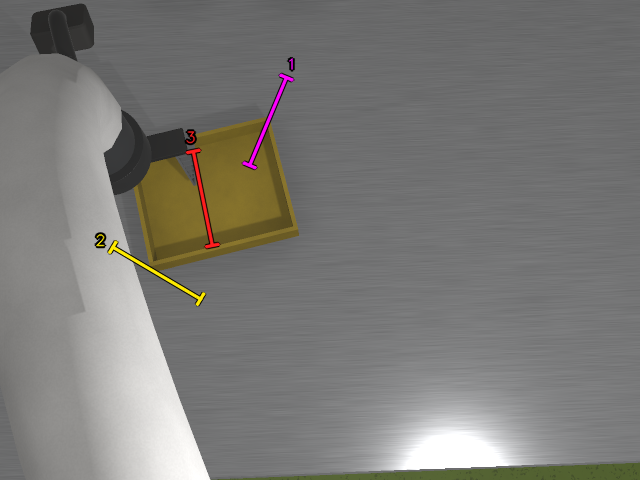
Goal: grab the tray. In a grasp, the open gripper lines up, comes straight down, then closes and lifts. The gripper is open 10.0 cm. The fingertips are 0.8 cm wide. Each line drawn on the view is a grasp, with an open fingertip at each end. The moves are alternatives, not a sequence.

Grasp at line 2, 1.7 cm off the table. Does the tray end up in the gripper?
No

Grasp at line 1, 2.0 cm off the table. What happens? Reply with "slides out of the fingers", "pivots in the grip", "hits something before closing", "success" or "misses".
success
